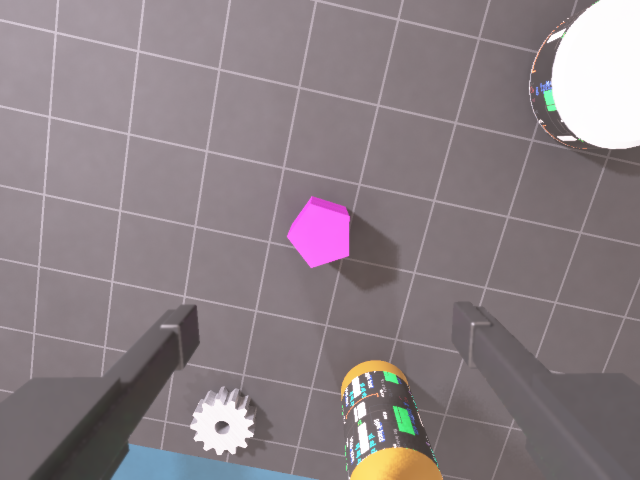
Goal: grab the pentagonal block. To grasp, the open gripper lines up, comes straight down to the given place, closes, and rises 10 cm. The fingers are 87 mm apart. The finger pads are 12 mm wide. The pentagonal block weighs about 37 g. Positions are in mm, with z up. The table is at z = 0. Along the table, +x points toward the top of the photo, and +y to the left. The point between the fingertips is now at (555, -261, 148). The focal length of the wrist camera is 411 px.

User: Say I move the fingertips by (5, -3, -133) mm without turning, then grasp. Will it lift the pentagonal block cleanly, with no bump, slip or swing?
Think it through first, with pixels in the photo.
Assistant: Open fingertips: (262, 234) and (394, 233)
Their height above the table: 15 mm
Way in: clear.
The fingers overlap it by 27 mm from their tips.
Width at the pads: 36 mm
Once gripped, the pads press on it head-on.
Weight: about 37 g
Center of mass: (321, 229), 4 mm horizontally from the middle of where it's gripped
The pads can hold that.
Answer: Yes.
